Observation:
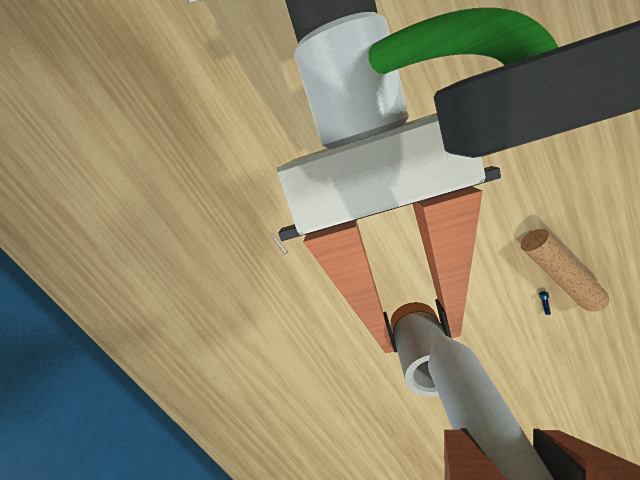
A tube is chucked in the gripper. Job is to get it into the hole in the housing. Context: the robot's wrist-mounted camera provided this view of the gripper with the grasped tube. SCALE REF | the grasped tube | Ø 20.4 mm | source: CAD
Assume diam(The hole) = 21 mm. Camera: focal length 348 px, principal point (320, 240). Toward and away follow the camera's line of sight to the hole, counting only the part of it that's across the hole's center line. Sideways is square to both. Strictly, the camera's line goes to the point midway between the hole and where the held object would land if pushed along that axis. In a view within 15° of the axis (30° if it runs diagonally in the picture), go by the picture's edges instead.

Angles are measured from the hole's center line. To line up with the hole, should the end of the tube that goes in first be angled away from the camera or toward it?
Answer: toward

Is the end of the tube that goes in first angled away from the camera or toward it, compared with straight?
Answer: away

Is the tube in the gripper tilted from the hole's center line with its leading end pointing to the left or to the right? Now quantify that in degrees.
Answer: 2° left

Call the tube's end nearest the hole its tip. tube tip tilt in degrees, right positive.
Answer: -2

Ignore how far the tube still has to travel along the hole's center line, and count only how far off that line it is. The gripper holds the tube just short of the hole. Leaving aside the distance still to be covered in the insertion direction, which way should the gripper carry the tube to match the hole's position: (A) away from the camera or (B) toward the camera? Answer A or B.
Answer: A

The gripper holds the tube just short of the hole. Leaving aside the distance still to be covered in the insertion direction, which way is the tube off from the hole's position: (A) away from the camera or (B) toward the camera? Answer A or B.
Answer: B
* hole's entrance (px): (433, 376)
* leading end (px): (438, 337)
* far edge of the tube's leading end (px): (440, 341)
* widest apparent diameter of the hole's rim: 39 px
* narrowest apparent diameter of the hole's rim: 28 px
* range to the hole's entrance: 21.3 cm
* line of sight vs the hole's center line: 48°
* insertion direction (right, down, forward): [0.01, -0.42, 0.91]
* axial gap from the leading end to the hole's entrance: 10.7 mm
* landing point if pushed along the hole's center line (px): (432, 323)
